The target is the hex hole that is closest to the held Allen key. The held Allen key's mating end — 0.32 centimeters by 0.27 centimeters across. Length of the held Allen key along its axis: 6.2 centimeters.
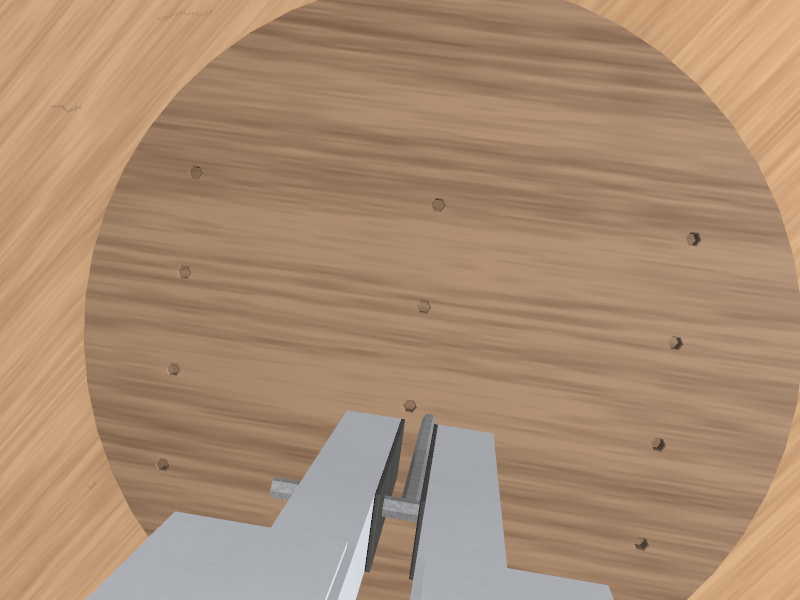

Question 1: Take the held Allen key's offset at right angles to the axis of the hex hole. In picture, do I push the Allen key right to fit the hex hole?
No
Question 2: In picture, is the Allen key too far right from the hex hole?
Yes
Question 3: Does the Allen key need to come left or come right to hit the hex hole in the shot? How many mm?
Left, 6.6 mm
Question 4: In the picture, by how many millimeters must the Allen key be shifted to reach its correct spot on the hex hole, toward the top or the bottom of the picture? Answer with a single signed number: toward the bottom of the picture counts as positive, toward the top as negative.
+2.3 mm
